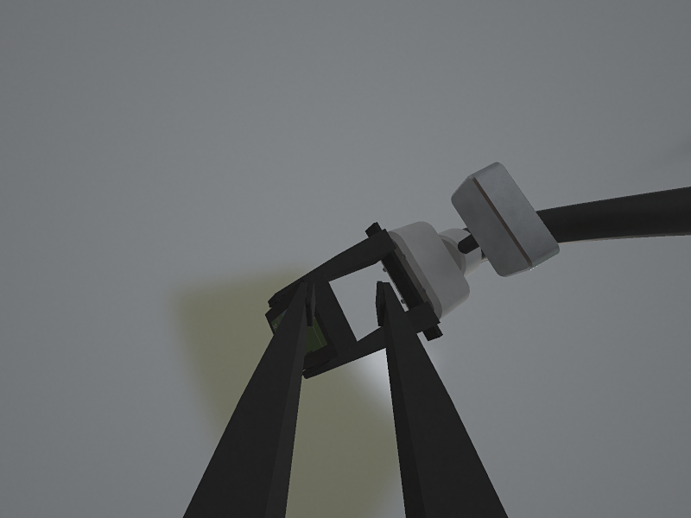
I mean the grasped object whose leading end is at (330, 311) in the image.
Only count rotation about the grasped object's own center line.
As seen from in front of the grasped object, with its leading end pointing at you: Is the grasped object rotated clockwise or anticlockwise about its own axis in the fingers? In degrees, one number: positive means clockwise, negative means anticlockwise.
+2
